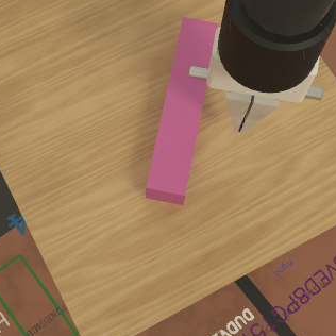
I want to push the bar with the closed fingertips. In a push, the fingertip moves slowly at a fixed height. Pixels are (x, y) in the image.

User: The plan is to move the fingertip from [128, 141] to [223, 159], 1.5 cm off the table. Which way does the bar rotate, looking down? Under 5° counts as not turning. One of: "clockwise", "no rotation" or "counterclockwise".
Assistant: counterclockwise
